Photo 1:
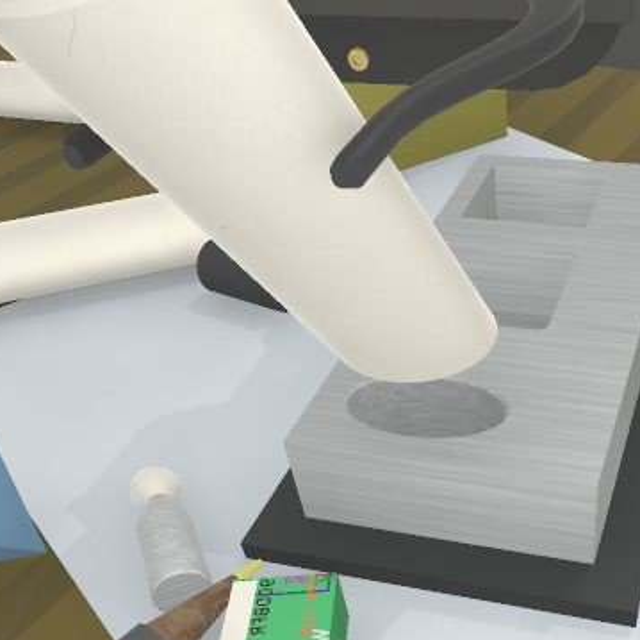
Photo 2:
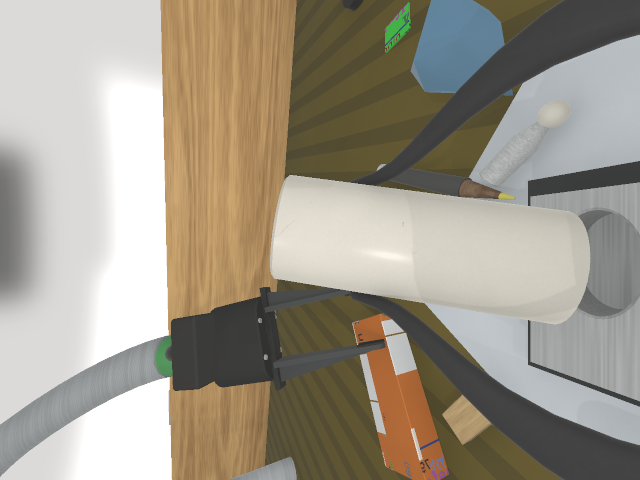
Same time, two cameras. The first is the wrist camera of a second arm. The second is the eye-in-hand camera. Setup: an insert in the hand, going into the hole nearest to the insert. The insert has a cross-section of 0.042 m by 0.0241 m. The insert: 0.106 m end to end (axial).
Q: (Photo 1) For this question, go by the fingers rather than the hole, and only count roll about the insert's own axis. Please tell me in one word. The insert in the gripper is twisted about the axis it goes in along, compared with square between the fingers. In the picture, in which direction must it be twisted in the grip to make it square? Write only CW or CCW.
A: CW
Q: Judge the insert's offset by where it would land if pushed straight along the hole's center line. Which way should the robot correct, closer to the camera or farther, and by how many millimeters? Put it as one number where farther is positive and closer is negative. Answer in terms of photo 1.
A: +2.8 mm
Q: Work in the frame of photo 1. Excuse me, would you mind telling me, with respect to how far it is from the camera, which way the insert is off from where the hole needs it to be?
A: Too near the camera
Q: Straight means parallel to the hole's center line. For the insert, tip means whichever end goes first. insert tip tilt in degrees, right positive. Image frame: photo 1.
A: 20
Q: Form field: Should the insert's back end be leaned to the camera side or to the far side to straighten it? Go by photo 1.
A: The back end should be leaned 25° to the far side.
